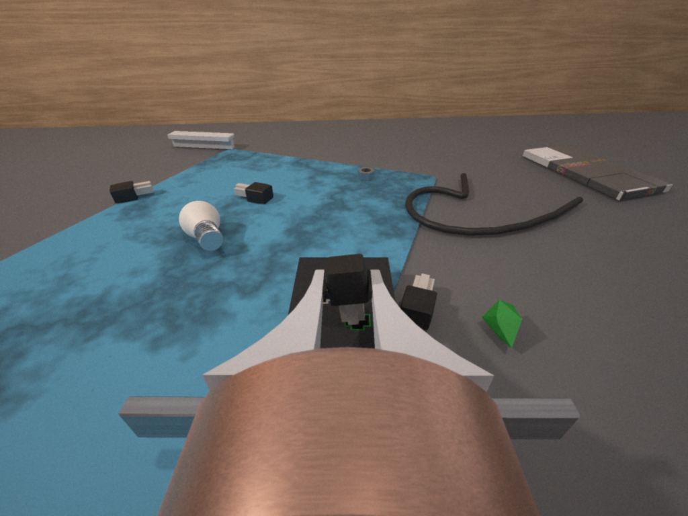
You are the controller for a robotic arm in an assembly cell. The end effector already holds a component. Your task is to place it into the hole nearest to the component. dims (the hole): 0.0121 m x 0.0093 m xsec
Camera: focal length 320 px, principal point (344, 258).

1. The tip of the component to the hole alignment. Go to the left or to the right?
right
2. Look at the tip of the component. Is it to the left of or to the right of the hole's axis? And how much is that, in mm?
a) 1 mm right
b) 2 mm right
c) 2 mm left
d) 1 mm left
c
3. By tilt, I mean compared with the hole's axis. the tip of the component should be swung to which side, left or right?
left
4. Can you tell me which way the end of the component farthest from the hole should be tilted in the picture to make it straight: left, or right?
Right
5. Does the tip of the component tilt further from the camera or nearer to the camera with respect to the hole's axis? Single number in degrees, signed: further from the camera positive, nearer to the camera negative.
0
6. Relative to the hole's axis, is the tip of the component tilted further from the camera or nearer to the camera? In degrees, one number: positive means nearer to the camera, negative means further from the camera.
0
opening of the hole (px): (357, 320)
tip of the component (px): (353, 316)
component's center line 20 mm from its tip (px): (348, 287)
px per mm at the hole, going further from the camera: 1.5
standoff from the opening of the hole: 3 mm
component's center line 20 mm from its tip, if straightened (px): (353, 287)
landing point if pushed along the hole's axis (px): (353, 320)
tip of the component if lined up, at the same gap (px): (357, 316)
